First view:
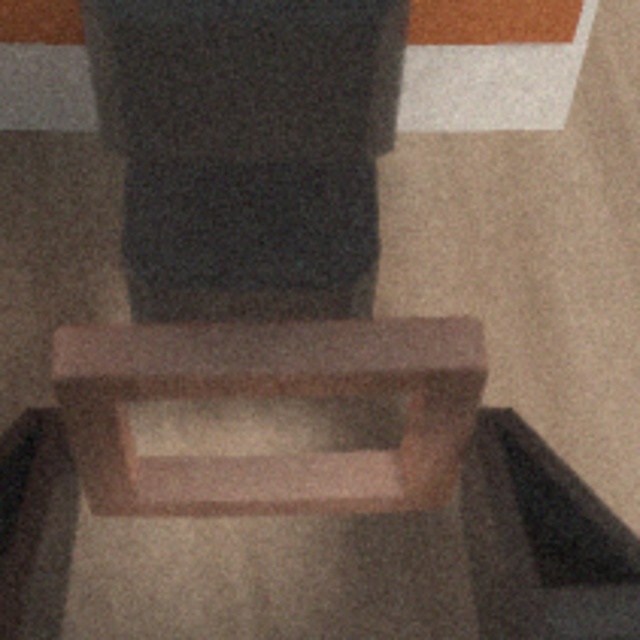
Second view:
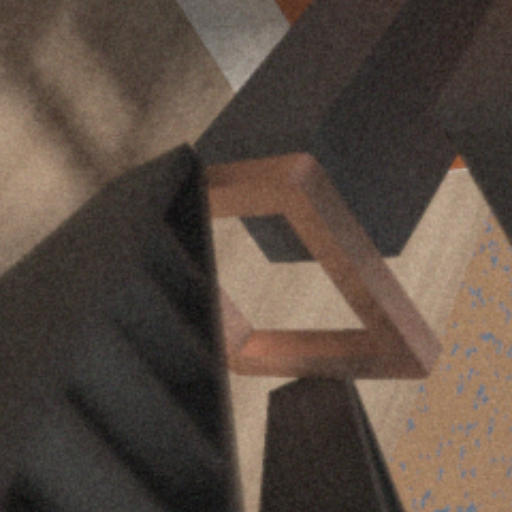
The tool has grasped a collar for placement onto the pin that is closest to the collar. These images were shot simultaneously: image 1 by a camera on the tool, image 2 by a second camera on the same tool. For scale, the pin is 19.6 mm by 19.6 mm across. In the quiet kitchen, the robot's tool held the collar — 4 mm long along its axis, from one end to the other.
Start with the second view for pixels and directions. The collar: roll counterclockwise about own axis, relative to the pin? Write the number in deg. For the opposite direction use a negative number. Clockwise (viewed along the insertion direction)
0

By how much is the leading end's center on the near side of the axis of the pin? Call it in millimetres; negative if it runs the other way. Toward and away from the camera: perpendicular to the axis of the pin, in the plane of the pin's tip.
1.2

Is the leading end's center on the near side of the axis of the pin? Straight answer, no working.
yes

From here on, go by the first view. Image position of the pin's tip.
[251, 332]

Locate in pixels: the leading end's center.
[269, 404]

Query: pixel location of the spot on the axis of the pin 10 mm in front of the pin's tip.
[250, 447]

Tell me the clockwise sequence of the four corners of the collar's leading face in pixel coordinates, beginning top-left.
[51, 322], [485, 312], [444, 464], [93, 473]

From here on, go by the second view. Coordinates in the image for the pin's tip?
[285, 212]

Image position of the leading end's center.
[276, 264]

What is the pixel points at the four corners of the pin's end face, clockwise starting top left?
[203, 167], [303, 154], [369, 257], [269, 263]

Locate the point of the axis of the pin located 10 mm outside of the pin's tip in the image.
[241, 272]

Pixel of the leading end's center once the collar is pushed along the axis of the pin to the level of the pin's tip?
[307, 220]

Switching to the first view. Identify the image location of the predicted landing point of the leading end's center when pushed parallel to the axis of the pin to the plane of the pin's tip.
[269, 319]

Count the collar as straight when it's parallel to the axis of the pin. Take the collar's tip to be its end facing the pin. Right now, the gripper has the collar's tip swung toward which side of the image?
Left

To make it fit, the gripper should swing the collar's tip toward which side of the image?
Right
